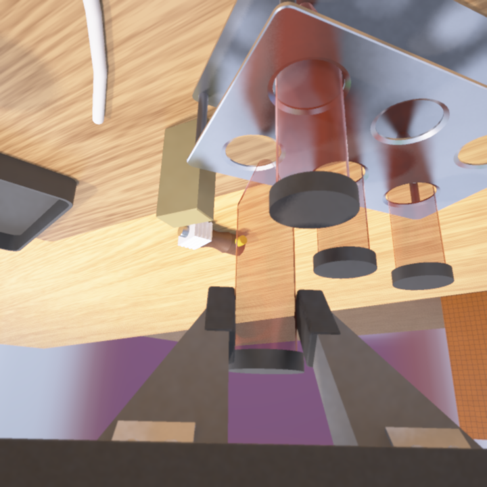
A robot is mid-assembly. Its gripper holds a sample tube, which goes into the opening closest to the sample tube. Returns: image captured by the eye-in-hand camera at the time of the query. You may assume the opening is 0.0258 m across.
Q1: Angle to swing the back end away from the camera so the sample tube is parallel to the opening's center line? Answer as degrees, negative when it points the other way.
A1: 0.0

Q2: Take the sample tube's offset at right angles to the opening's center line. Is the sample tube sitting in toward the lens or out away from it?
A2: in
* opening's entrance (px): (253,154)
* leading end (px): (265,162)
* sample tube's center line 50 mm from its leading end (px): (265,271)
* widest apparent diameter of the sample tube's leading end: 14 px
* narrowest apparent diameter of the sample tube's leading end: 7 px
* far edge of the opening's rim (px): (253,168)
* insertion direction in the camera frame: [0.02, -0.94, 0.35]
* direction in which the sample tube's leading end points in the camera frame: [0.02, -0.94, 0.35]
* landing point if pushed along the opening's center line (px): (265,147)
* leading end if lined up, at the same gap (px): (252,169)
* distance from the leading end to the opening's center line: 7.8 mm
